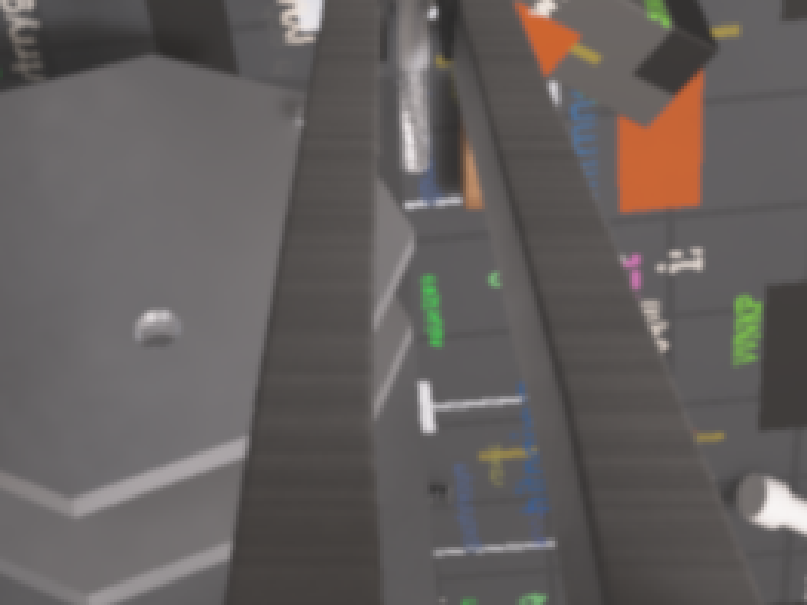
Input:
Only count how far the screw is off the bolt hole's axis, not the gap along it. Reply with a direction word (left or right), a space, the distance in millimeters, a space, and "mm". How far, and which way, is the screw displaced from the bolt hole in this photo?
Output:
right 44.3 mm
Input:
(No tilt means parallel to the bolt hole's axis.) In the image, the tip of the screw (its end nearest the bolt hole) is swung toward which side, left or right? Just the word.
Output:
right
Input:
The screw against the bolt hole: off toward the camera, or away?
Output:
away
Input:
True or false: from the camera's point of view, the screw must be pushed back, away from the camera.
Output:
False
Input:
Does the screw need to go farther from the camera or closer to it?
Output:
Closer to the camera, by 5.9 mm.
